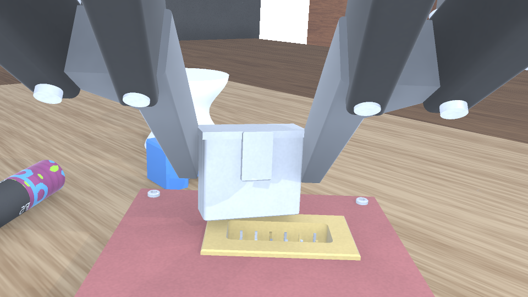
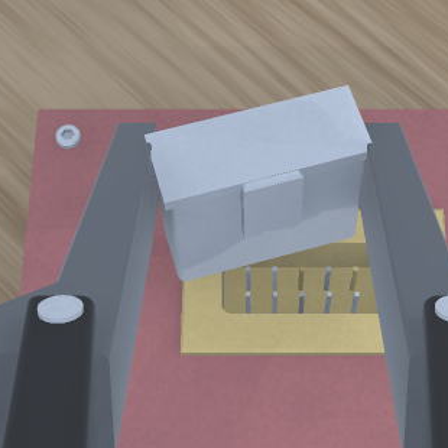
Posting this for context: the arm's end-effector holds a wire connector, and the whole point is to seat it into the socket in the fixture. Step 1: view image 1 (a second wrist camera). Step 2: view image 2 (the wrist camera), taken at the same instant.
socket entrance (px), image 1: [278, 231]
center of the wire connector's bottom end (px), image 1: [248, 211]
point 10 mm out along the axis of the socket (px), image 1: [280, 198]
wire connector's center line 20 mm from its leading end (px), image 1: [250, 144]
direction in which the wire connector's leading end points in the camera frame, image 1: [-0.04, 0.98, 0.22]
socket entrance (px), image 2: [316, 277]
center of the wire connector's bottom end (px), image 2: [259, 230]
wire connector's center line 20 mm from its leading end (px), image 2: [259, 161]
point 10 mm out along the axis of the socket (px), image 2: [318, 252]
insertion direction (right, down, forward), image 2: [0.00, 0.47, 0.88]
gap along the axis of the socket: 2.5 mm
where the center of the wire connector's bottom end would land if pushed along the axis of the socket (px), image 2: [259, 236]
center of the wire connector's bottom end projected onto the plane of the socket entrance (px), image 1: [248, 219]

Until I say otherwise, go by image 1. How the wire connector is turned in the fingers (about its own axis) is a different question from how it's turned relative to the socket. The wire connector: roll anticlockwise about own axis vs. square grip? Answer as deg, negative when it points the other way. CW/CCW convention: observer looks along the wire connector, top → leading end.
+16

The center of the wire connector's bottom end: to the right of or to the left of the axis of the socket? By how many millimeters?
left, 9.0 mm

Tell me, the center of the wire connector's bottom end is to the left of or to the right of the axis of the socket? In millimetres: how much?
left, 9.0 mm

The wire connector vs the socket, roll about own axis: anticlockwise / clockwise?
anticlockwise

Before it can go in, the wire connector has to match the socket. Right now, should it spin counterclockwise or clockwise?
clockwise

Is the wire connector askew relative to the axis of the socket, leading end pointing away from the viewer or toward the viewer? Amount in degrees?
toward, 5°

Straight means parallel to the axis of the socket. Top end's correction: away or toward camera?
toward

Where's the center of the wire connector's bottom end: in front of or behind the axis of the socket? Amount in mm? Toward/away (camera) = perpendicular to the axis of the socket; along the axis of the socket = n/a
behind, 6.6 mm

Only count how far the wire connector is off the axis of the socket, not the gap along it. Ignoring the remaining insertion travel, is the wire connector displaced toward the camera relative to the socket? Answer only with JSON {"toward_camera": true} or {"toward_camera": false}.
{"toward_camera": false}
